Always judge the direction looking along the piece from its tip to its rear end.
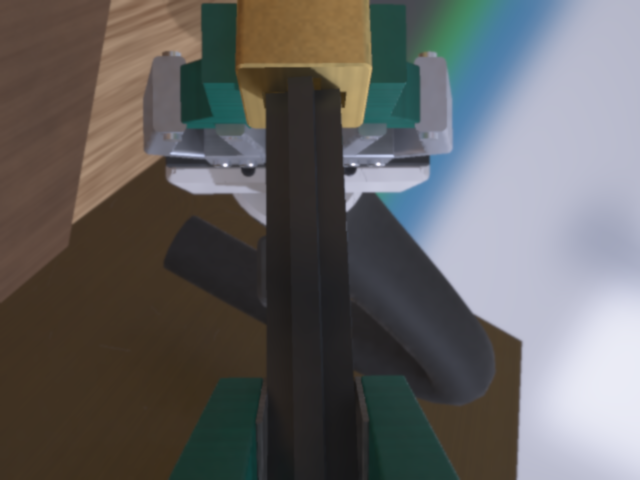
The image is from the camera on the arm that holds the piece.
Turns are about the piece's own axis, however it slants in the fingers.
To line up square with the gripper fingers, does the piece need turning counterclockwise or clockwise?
Counterclockwise

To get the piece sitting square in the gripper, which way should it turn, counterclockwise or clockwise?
Counterclockwise

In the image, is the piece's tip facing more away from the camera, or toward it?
Away
